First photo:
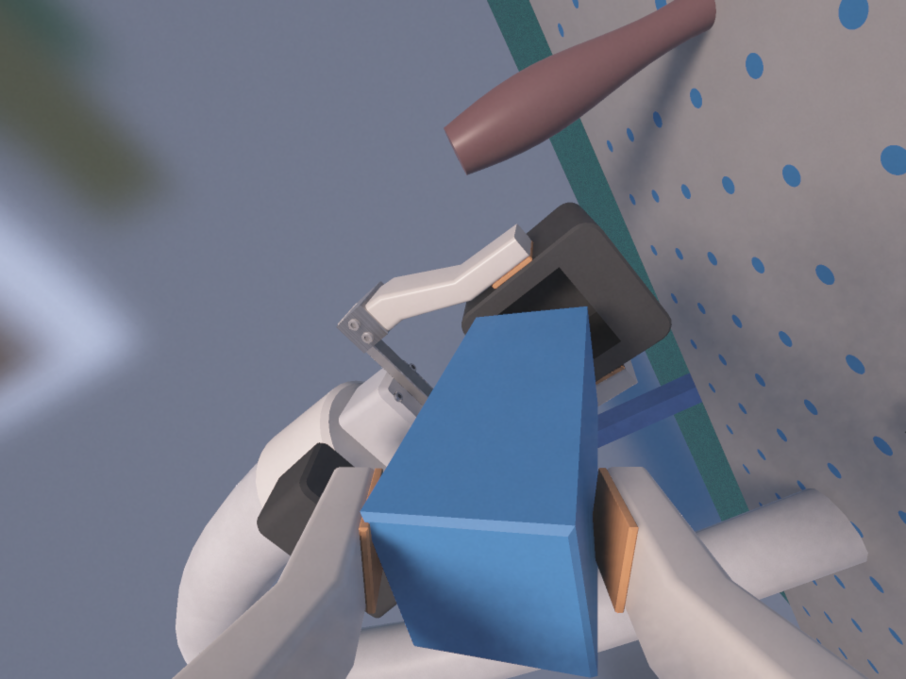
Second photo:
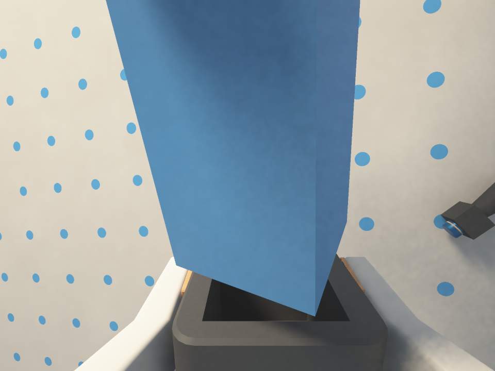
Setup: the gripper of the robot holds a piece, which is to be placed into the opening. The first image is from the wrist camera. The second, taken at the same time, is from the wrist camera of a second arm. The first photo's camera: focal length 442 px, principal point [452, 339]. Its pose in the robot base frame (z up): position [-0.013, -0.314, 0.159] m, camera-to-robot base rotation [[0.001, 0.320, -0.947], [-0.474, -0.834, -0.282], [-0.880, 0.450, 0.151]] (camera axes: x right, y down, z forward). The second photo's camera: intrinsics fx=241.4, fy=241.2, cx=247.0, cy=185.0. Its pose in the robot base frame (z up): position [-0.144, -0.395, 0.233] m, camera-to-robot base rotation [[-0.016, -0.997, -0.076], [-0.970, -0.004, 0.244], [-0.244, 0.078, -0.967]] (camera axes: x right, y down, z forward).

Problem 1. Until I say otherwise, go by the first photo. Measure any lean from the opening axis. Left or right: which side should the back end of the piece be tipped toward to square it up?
Right
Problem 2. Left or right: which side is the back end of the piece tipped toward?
Left
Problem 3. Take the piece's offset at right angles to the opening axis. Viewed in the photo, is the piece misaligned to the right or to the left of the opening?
Left
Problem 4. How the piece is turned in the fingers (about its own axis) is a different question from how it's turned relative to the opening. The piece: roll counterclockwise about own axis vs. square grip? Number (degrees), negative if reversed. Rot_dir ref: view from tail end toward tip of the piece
13
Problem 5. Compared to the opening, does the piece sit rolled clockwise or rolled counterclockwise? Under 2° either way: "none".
Clockwise
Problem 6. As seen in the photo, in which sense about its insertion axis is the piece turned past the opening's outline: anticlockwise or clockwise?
clockwise
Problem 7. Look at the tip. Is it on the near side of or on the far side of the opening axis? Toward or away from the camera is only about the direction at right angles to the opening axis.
Far side
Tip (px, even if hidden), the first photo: [537, 359]
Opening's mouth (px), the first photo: [549, 335]
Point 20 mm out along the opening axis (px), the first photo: [553, 358]
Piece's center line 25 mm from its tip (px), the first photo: [528, 395]
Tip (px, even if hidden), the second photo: [268, 245]
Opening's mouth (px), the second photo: [269, 276]
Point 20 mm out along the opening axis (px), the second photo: [270, 223]
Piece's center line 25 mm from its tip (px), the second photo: [262, 169]
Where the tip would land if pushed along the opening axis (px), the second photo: [267, 287]
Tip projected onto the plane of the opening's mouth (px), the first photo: [535, 341]
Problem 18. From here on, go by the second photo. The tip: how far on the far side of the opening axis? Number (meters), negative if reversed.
-0.006
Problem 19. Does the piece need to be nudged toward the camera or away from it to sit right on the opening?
Away from it
